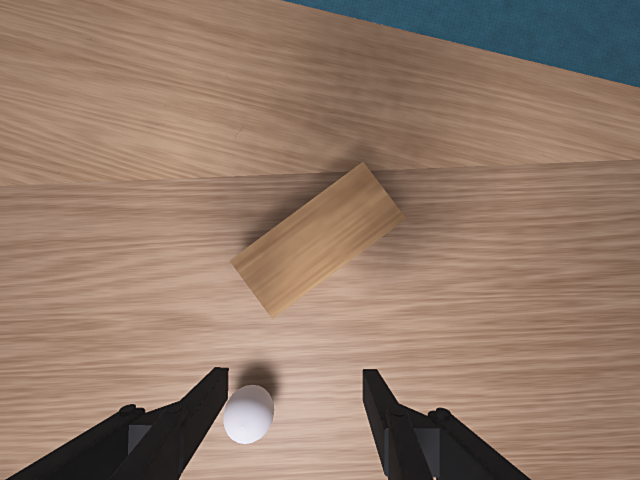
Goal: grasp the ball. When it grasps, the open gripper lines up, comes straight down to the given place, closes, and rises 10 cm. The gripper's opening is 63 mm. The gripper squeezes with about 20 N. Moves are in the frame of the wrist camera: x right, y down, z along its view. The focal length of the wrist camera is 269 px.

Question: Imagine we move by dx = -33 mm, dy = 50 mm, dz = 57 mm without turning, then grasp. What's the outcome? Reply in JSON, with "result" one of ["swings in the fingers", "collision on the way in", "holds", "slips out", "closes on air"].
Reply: {"result": "holds"}

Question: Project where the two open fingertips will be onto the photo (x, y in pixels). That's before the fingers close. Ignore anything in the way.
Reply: [208, 412] and [300, 413]

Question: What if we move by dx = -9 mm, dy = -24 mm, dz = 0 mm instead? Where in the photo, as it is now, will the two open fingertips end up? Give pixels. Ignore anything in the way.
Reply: [209, 331] and [343, 333]

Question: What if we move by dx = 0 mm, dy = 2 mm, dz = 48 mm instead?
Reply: [253, 347] and [350, 348]
